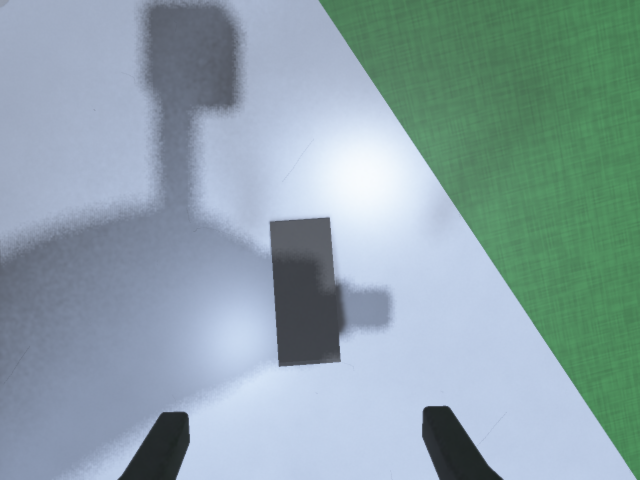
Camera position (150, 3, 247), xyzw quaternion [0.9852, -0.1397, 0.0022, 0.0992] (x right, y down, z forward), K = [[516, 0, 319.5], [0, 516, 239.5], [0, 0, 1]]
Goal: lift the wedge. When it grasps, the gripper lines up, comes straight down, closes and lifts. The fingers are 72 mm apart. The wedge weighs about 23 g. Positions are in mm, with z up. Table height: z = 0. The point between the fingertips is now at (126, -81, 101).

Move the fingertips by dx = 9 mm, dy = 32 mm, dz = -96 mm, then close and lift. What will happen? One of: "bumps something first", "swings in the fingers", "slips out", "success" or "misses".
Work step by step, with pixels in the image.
Open fingertips: (229, 254) and (380, 252)
Their height above the table: 5 mm
Way in: clear.
The fingers overlap it by 5 mm from their tips.
Width at the pads: 28 mm
Once gripped, the pads press on it head-on.
Weight: about 23 g
Center of mass: (306, 304), 25 mm horizontally from the middle of where it's gripped
The pads can hold that.
Answer: success

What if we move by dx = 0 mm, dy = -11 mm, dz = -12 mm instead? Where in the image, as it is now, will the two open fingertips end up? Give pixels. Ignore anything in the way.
(208, 438) and (422, 433)

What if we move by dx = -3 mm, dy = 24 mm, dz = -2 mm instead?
(154, 358) and (391, 353)

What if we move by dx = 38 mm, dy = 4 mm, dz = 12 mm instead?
(303, 403) and (555, 397)
